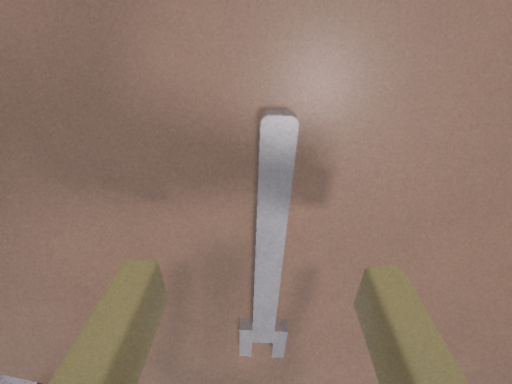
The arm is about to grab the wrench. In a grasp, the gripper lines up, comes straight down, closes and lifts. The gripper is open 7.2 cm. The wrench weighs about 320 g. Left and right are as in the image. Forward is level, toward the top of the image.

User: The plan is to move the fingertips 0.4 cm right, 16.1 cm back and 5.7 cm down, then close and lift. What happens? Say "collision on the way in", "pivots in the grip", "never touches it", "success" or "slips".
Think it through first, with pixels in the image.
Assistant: Open fingertips: (224, 349) and (305, 352)
Their height above the table: 0.4 cm
Way in: clear.
The fingers overlap it by 0.6 cm from their tips.
Width at the pads: 3.7 cm
Once gripped, the pads press on it head-on.
Weight: about 320 g
Center of mass: (267, 279), 9.1 cm horizontally from the middle of where it's gripped
That's more twist than the pads can resist.
Answer: pivots in the grip

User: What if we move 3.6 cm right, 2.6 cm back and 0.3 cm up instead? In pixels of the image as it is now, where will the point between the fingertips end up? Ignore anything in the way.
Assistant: (347, 333)
